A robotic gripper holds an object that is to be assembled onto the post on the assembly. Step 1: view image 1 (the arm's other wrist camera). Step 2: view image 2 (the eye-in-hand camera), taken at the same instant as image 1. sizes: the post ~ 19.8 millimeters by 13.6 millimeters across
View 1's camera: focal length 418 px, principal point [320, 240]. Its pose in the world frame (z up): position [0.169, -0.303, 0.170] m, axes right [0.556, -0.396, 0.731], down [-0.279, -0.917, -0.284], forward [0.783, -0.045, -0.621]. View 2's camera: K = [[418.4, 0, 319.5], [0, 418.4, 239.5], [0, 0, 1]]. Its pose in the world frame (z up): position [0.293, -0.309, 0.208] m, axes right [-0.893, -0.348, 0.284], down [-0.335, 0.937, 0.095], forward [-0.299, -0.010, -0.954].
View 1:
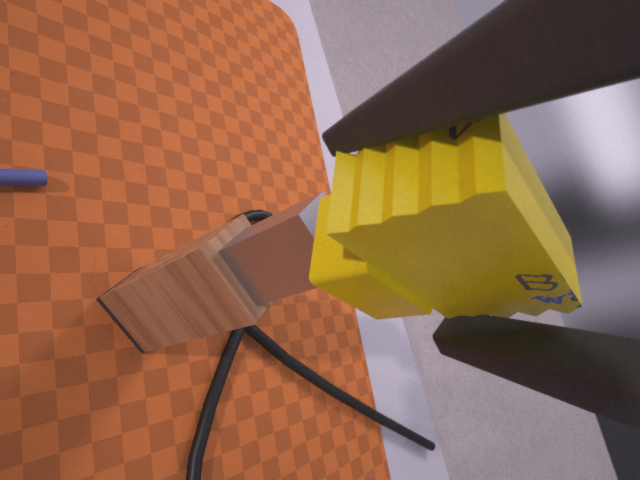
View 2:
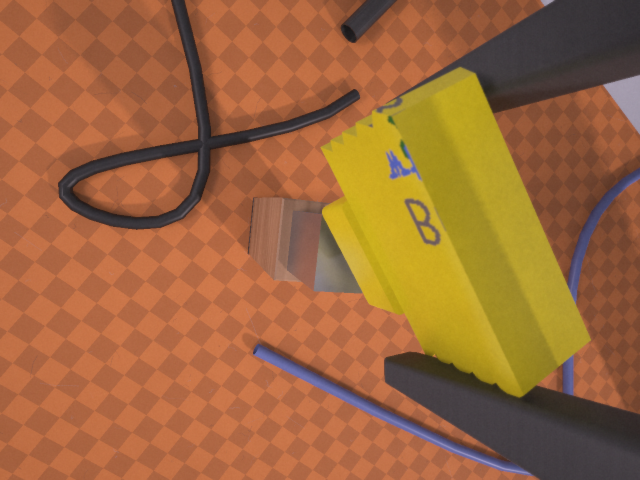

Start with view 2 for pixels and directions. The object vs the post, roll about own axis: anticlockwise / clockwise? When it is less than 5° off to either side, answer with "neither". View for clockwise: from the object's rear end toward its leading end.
anticlockwise

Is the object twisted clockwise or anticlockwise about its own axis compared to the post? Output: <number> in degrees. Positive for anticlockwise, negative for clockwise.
33.6

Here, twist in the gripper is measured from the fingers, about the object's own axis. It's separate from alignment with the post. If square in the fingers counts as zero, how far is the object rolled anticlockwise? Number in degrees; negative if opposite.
28.8

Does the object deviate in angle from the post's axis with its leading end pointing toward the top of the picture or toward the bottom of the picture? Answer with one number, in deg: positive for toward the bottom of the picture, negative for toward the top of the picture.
5.5

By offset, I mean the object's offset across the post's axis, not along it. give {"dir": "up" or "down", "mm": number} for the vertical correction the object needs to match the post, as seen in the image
{"dir": "down", "mm": 7}

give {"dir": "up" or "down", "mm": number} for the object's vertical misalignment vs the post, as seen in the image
{"dir": "up", "mm": 7}

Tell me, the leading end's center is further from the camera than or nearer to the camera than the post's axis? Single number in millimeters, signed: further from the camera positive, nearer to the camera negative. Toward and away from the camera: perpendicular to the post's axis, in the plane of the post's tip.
6

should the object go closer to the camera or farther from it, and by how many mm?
closer to the camera, 6 mm
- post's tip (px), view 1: [332, 234]
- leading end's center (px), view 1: [350, 261]
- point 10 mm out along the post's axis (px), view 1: [363, 222]
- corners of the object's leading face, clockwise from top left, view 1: [319, 195], [382, 244], [378, 321], [307, 282]
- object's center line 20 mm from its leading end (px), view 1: [429, 244]
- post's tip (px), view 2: [342, 254]
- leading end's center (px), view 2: [379, 238]
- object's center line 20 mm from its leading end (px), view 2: [422, 238]
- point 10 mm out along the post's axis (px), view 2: [356, 260]
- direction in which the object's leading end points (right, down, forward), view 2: [-0.30, 0.00, 0.95]
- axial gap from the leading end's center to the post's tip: 6 mm
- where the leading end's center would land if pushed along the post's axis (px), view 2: [370, 236]
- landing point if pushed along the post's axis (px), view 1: [331, 267]

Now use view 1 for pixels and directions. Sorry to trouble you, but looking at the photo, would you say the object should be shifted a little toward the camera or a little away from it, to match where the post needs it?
away

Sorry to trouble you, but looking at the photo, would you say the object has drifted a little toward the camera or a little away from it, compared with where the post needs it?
toward
